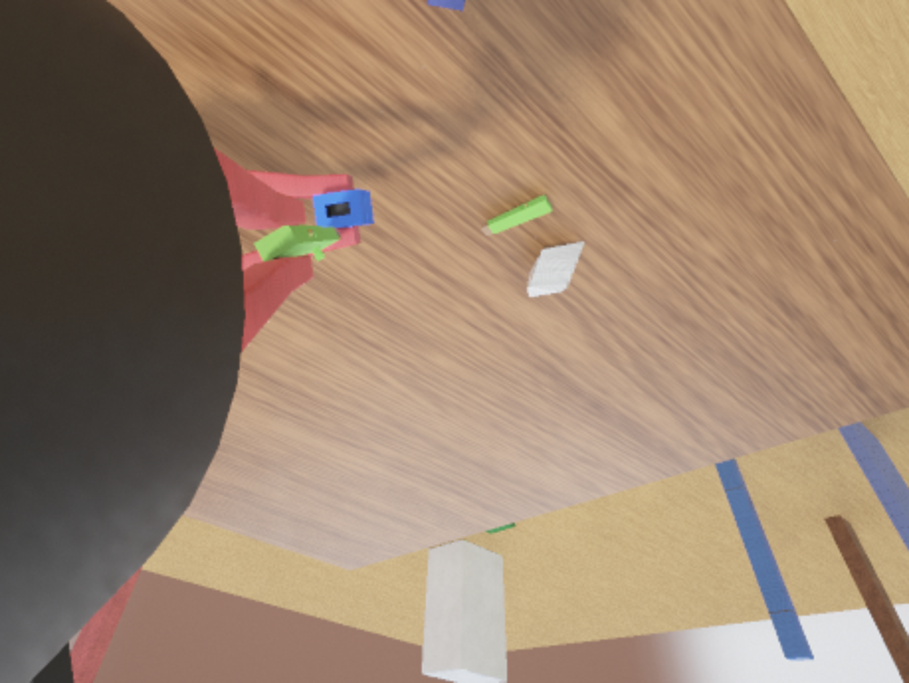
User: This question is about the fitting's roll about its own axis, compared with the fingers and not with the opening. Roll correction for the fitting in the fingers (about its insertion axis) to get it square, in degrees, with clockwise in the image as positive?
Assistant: 22°
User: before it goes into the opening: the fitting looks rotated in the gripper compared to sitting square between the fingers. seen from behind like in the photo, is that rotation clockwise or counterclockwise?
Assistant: counterclockwise
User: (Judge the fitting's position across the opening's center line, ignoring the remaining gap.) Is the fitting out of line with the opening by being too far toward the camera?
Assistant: No
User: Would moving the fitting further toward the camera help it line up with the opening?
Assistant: Yes
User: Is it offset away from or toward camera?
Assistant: Away
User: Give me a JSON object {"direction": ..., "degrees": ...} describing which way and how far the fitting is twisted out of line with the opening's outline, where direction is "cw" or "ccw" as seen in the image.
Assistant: {"direction": "ccw", "degrees": 22}
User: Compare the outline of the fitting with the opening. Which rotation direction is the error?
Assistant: Counterclockwise
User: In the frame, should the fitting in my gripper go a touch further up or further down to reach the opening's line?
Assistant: up
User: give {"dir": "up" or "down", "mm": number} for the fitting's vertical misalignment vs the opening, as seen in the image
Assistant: {"dir": "down", "mm": 12.5}
